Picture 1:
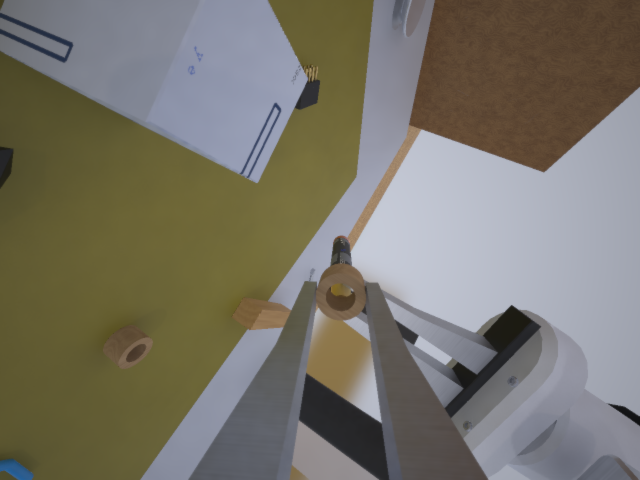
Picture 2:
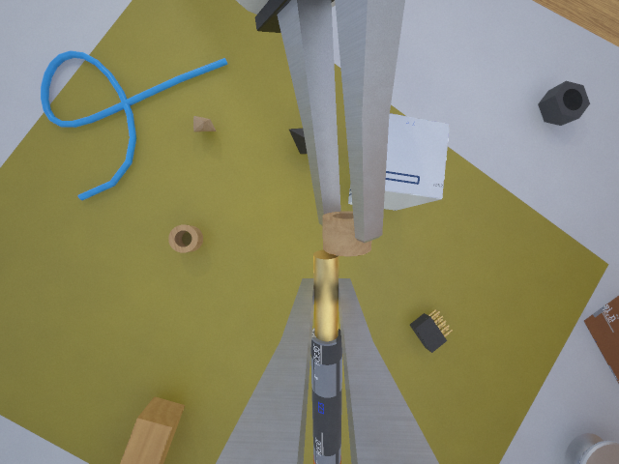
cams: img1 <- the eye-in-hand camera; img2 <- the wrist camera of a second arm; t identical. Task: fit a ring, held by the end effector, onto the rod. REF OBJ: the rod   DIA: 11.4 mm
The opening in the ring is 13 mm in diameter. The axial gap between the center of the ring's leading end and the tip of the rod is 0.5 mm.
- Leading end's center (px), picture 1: [341, 284]
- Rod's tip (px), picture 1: [340, 305]
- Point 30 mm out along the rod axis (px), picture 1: [340, 339]
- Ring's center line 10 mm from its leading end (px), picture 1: [341, 292]
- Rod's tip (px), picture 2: [326, 254]
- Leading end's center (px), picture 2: [346, 248]
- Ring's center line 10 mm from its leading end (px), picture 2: [347, 227]
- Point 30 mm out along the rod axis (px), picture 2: [325, 186]
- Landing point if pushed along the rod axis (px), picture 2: [346, 249]
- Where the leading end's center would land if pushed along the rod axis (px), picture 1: [341, 284]

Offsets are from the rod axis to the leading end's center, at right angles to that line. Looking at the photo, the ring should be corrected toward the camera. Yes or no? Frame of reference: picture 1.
No

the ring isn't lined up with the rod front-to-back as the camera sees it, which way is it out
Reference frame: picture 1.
forward, toward the camera

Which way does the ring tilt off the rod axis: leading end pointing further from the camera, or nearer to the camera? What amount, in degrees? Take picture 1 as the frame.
1° further
